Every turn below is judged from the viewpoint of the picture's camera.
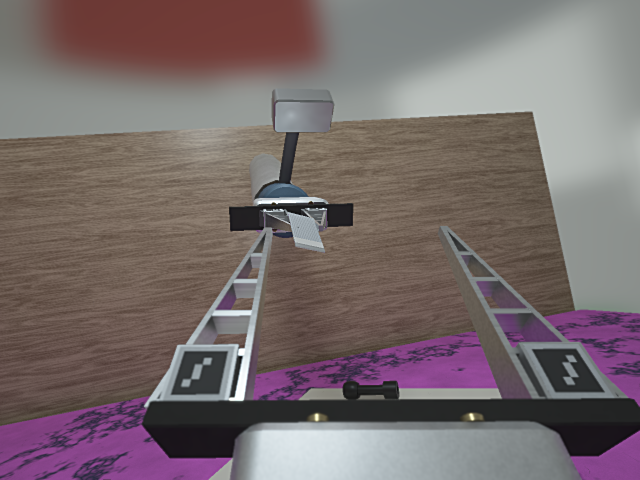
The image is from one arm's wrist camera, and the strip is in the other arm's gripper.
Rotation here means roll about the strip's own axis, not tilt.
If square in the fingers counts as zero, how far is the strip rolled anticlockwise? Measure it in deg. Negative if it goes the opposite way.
-17.5
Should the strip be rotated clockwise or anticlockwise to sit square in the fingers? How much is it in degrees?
Anticlockwise, 17.5°
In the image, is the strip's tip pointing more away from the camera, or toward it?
Toward
